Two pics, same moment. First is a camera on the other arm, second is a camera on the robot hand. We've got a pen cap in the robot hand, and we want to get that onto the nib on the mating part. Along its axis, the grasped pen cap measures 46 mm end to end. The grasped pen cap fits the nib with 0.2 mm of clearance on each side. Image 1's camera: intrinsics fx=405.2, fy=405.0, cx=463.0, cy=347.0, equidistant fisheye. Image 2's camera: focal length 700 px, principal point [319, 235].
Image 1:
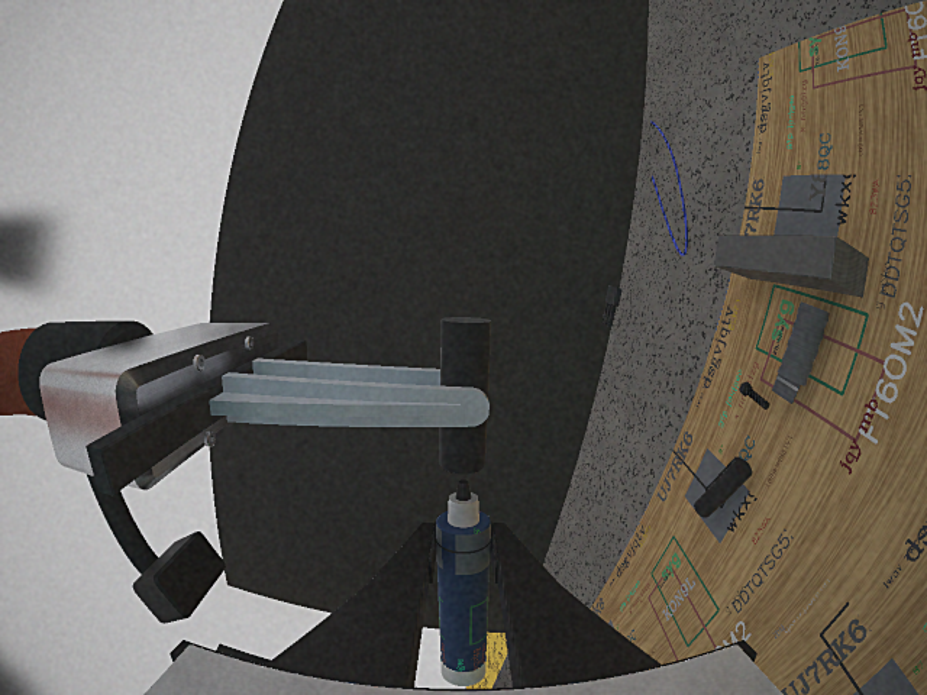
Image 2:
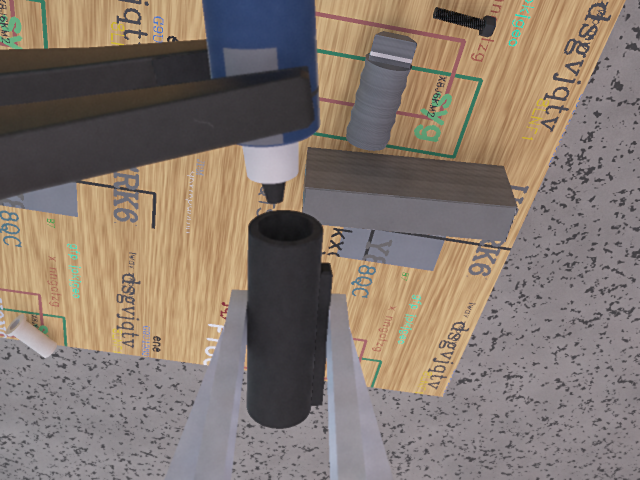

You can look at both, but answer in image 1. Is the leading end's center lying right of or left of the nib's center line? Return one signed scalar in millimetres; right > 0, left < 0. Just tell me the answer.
-0.4
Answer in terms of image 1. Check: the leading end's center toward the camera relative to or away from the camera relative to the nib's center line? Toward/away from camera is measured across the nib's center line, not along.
away
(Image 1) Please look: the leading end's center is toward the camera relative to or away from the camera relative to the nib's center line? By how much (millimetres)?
away, 1.7 mm
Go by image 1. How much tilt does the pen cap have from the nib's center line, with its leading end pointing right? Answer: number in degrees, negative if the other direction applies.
-1
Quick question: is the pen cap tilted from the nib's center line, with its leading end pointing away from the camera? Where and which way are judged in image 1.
yes
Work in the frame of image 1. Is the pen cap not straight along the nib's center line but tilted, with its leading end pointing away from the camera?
yes
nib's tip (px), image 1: [463, 481]
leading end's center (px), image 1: [462, 464]
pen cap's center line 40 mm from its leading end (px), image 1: [465, 341]
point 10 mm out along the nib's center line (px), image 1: [463, 453]
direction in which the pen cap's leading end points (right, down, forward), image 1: [-0.03, 0.98, 0.18]
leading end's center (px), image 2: [285, 227]
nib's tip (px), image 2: [275, 200]
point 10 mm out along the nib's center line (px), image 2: [278, 245]
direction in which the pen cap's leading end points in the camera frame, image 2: [0.06, -0.86, -0.50]
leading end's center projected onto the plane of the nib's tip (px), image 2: [283, 200]
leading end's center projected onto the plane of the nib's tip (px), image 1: [462, 479]
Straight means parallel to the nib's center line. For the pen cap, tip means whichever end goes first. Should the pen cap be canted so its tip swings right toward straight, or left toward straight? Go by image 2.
Left
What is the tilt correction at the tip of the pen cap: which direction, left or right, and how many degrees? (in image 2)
Left, 6°
